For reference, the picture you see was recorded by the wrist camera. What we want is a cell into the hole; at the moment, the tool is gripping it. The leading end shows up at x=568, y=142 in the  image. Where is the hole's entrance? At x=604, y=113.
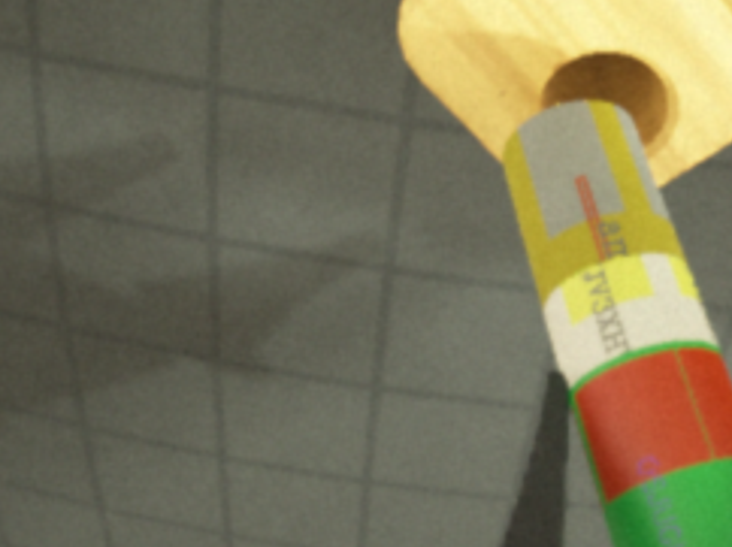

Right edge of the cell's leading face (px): x=633, y=126
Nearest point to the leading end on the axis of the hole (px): x=608, y=144
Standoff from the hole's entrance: 7.8 mm
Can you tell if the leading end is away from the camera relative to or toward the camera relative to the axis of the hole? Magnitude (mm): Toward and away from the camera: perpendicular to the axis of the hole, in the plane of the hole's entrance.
Toward, 0.8 mm
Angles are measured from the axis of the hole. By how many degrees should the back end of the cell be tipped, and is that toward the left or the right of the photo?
11°, toward the left.
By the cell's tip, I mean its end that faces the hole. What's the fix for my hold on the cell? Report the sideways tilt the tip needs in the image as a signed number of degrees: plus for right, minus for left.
11°
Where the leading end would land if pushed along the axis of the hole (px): x=566, y=111
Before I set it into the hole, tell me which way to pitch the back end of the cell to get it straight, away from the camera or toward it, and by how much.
Toward the camera by 20°
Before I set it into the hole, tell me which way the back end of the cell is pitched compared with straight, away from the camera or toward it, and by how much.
Away from the camera by 20°
